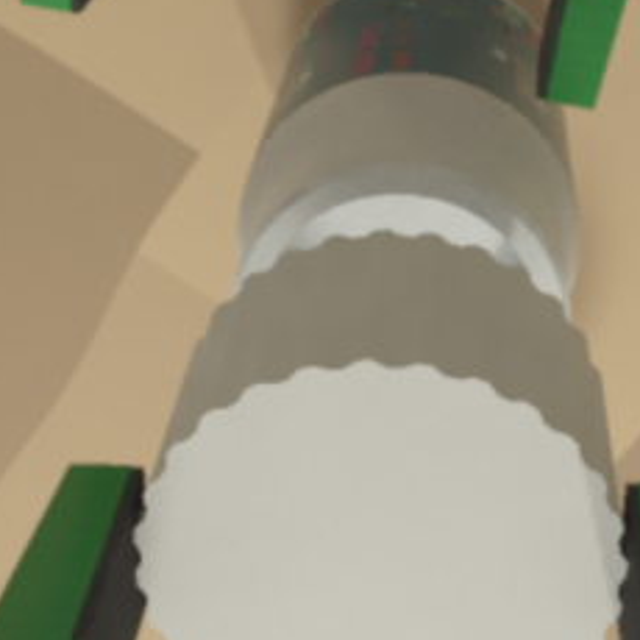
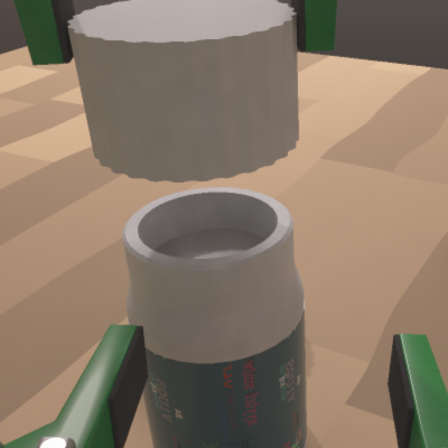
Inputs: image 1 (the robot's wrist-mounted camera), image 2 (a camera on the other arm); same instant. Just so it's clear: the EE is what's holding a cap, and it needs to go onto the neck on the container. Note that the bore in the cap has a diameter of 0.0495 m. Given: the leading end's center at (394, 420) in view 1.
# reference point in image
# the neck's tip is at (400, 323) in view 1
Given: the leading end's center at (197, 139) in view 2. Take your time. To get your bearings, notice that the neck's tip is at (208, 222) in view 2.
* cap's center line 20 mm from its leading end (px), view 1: (386, 513)
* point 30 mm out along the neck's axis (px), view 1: (388, 439)
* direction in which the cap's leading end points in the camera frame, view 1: [0.00, -0.48, 0.88]
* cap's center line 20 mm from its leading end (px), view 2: (189, 62)
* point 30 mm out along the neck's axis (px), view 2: (197, 119)
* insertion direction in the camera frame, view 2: [0.01, 0.84, 0.54]
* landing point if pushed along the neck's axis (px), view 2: (206, 221)
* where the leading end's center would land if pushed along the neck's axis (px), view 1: (403, 327)
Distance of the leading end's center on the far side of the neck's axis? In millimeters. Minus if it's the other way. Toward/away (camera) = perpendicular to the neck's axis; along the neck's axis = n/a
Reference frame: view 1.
0.6
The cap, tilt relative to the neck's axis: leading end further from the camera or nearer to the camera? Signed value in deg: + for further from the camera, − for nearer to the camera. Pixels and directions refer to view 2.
0
